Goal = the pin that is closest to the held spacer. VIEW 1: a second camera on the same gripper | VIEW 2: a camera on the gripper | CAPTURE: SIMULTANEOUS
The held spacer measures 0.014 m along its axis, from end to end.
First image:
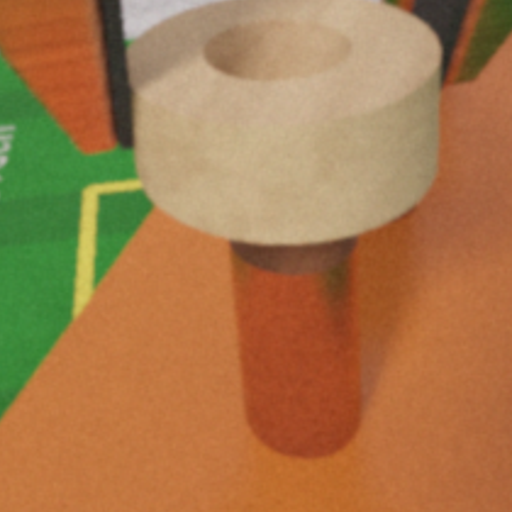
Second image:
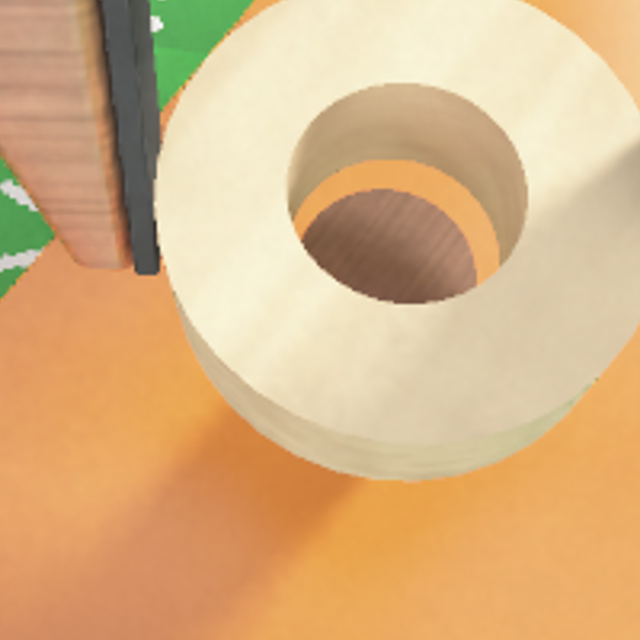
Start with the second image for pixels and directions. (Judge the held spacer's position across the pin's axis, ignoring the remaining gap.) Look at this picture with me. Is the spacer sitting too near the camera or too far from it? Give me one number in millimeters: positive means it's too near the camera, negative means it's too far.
+1.9 mm

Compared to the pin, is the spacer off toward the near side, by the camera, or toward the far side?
Toward the near side, 1.9 mm.
